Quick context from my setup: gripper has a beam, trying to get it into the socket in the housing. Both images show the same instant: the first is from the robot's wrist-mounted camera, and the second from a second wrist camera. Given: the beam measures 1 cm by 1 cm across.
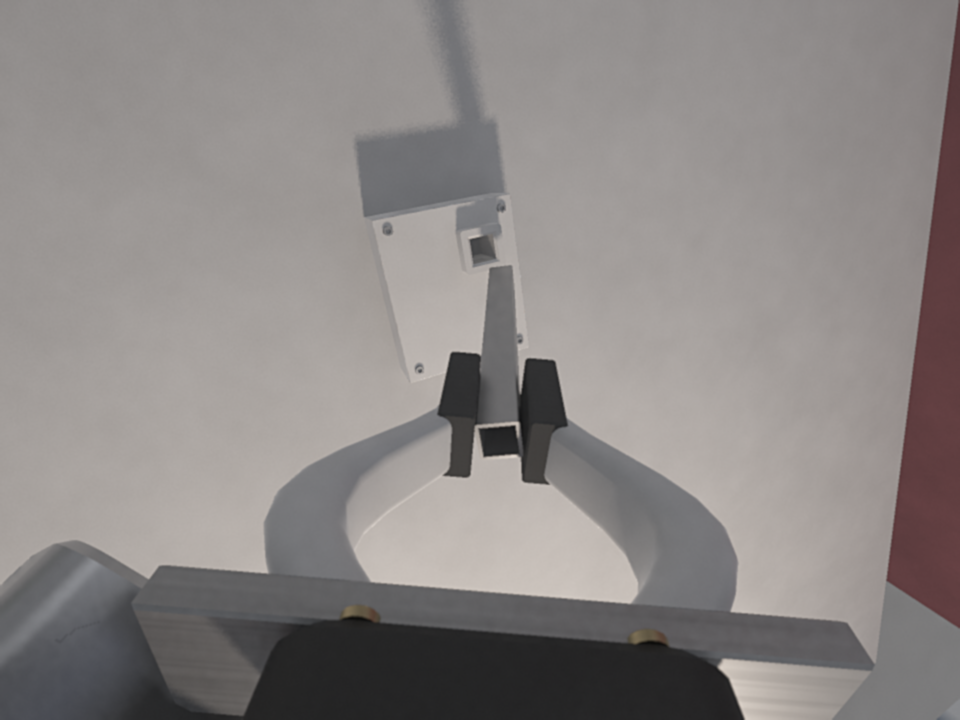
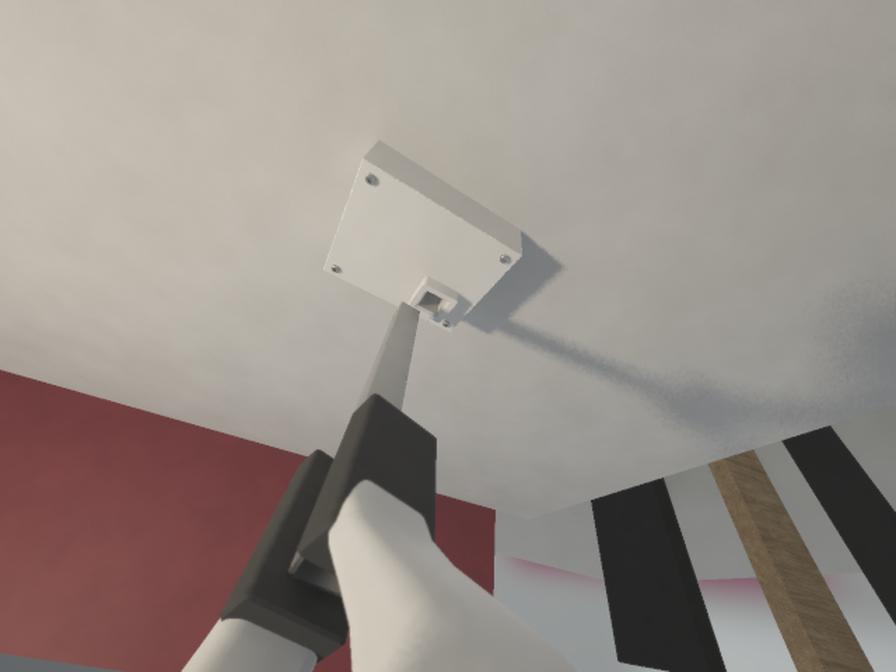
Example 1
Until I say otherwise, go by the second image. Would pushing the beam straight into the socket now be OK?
No. Swing the beam's tail end 25 degrees to the far side, pivoting on its tip. Move the beam 10.9 mm right and 1.6 mm to the far side. Then guide it straight in.
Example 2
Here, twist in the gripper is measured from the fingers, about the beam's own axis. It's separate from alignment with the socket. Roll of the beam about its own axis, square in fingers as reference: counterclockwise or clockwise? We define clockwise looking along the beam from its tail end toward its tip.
Counterclockwise
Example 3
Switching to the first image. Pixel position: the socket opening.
(484,249)
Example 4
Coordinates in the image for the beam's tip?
(501,277)
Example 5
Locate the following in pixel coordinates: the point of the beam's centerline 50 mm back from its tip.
(501,326)
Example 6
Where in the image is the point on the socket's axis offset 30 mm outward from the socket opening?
(512,258)
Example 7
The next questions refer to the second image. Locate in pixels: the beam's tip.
(406,314)
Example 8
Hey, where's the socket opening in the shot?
(432,304)
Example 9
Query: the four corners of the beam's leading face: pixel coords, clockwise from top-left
(401,300), (420,311), (410,328), (391,318)
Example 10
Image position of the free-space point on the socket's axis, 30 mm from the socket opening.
(421,350)
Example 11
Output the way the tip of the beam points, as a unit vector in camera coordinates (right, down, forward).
[0.00, -0.36, 0.93]
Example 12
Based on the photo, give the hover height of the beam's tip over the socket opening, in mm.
13.1 mm
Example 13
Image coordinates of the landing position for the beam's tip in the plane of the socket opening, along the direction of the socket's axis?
(411,296)
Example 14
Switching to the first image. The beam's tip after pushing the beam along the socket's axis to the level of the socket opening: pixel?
(490,272)
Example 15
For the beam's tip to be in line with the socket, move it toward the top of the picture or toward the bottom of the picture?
Up
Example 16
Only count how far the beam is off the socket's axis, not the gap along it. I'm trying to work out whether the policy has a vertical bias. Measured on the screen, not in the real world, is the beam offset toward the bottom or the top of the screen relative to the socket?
Bottom
